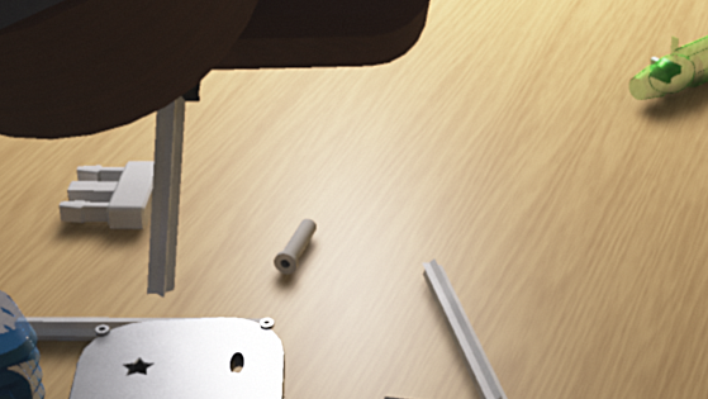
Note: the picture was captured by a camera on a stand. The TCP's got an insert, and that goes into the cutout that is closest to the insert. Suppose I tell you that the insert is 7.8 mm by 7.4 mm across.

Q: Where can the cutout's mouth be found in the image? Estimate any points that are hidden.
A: (137, 367)
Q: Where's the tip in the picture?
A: (159, 289)
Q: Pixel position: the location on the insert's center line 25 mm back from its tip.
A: (163, 213)
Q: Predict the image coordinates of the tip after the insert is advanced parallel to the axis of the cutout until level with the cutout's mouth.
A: (167, 366)
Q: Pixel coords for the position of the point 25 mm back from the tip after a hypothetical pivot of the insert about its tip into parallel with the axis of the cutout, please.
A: (151, 212)
